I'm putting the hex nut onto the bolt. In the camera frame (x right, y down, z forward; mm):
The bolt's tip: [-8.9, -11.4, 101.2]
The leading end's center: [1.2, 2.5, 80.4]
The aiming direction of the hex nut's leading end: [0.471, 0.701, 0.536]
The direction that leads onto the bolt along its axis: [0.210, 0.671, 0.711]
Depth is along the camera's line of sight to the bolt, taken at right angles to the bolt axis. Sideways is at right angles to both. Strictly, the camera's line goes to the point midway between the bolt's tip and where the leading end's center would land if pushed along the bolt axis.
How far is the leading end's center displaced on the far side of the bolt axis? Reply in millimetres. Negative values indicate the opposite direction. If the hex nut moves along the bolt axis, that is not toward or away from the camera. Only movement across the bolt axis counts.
-26

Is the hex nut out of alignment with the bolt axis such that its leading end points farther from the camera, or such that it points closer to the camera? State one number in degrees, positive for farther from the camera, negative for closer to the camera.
-12.3

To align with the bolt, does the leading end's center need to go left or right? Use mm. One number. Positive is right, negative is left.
-5

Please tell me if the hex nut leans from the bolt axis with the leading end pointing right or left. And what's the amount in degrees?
right, 13.4°
